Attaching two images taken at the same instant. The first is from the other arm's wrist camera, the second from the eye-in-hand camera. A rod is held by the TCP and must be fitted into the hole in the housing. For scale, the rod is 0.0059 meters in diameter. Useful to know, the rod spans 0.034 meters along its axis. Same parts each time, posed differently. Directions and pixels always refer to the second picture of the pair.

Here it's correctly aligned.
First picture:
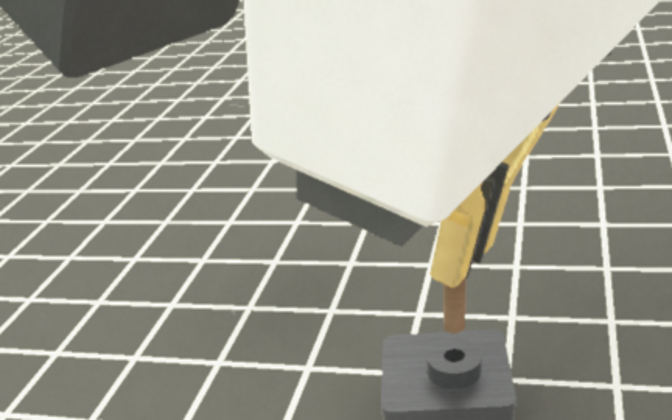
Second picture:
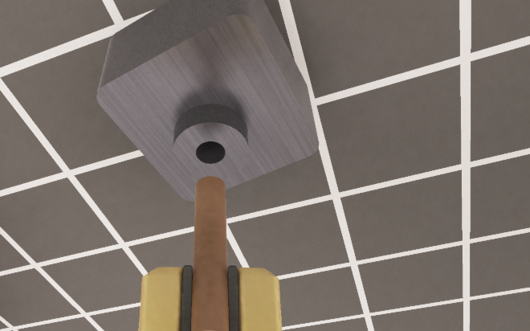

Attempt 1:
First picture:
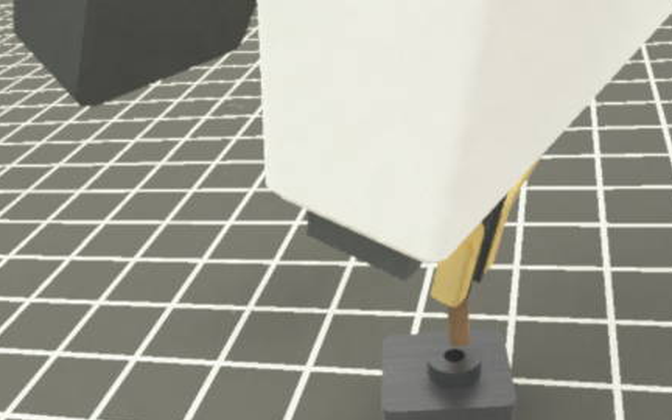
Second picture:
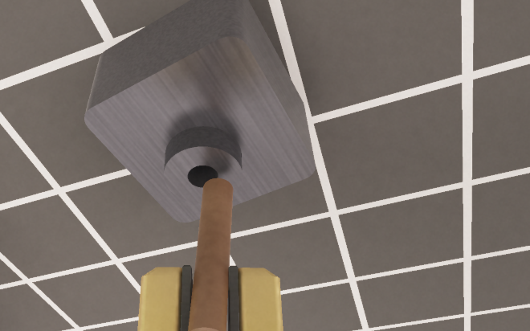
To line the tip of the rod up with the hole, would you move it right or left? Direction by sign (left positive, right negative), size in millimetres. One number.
3.0
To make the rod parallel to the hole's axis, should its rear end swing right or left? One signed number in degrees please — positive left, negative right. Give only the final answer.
-3
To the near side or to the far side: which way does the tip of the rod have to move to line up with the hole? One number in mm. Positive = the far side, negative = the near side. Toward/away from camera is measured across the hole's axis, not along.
-0.2
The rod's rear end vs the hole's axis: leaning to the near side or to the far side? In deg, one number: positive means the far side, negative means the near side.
-2
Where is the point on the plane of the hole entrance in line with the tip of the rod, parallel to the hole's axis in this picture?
[218, 177]

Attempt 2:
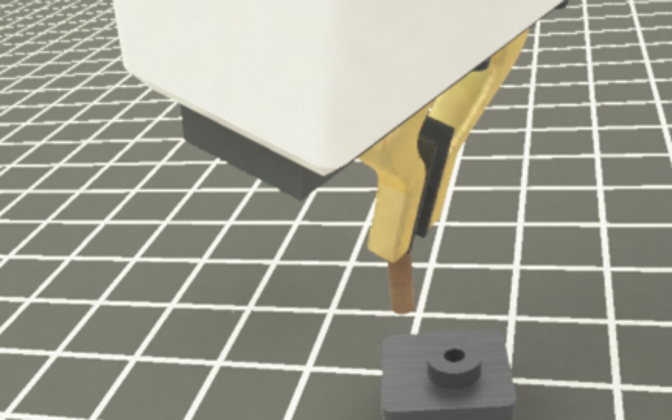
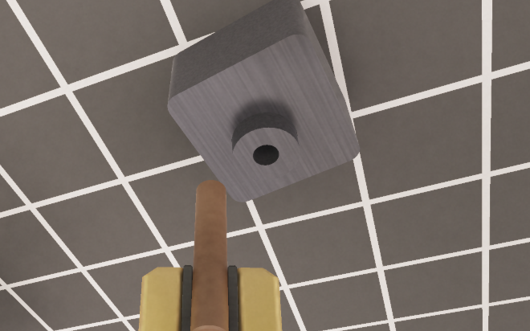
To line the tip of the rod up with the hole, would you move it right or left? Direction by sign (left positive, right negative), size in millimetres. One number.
-12.0
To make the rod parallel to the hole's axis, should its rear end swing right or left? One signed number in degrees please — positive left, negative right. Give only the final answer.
0
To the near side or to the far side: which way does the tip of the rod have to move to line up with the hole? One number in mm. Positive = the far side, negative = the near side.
9.4
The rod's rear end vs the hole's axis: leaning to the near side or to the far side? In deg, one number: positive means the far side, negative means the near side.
0
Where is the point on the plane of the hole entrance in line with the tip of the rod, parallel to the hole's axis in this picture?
[212, 125]

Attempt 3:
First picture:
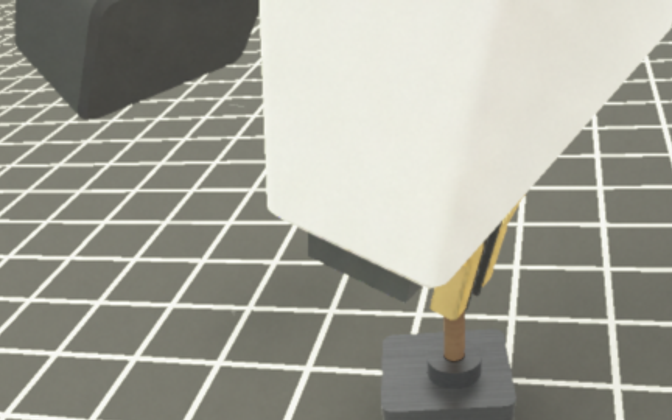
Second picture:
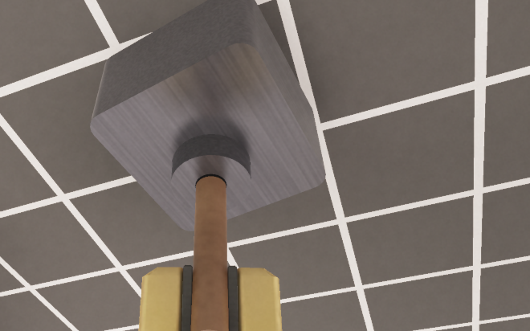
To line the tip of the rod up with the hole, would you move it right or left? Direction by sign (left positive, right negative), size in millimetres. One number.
0.0
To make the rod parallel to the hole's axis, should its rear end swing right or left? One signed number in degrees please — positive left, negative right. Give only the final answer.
0
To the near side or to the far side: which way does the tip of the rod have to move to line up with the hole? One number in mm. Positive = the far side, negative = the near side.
0.0
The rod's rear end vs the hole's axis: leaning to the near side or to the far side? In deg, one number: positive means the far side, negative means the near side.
0
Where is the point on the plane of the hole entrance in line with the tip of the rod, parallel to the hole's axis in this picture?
[211, 185]
